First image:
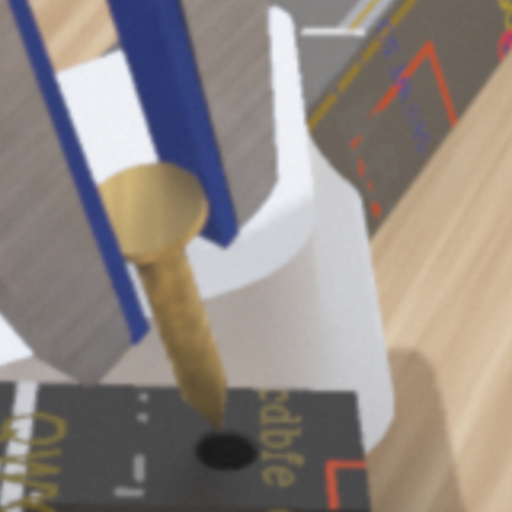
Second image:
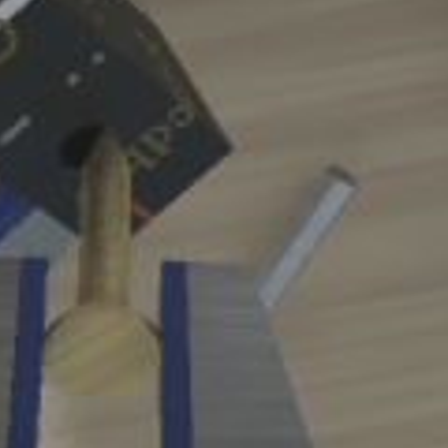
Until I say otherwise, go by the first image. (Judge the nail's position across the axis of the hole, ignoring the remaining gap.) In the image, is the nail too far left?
Yes
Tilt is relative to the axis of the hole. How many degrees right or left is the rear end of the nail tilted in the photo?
13° left.
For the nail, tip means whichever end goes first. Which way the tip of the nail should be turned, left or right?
It should be turned to the left.
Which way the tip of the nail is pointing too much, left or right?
It points too much to the right.
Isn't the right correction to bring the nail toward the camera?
Yes
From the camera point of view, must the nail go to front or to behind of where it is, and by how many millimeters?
To front, 2.6 mm
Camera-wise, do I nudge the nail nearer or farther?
nearer
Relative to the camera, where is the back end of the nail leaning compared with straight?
Toward the camera
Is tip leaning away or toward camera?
away
